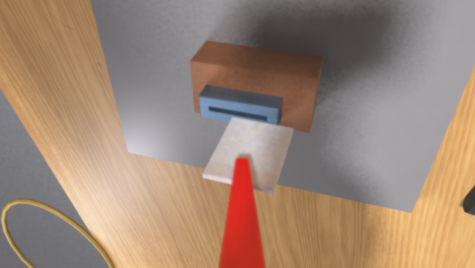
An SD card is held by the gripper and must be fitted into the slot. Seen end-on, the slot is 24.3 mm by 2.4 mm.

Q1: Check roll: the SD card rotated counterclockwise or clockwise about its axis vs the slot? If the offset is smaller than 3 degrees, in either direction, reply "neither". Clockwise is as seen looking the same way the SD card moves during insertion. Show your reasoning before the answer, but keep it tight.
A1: Across its leading end, its midline runs from (232, 118) to (293, 130)
Matched to the slot, that would run from (232, 118) to (293, 130)
So it's rolled about 0°
=> neither
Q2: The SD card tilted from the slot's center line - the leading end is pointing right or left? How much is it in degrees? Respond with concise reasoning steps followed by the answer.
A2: Leading end at (262, 124)
10 mm back along its center line: (255, 140)
If it were straight, that would be at (255, 140)
The difference has a component of 0.2 px left
At about 2.75 px/mm, that's 0.2 / 2.75 = 0.1 mm
Its tail end leans asin(0.1 / 10) = 1° that way, so its leading end points right
=> 1 degree right
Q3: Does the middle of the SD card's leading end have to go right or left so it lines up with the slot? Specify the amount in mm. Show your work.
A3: Leading end at (262, 124), slot at (237, 113)
Gap along the axis ≈ 3.5 mm
Pushed straight in, it lands at (264, 119)
Its miss has a component of 26.9 px right
Scale that way ≈ 2.54 px/mm
Offset = 26.9 / 2.54 = 10.6 mm
=> 10.6 mm left
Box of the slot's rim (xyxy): [208, 105, 267, 121]
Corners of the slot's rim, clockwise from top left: (208, 105), (267, 116), (267, 121), (208, 110)
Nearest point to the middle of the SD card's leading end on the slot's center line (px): (234, 118)
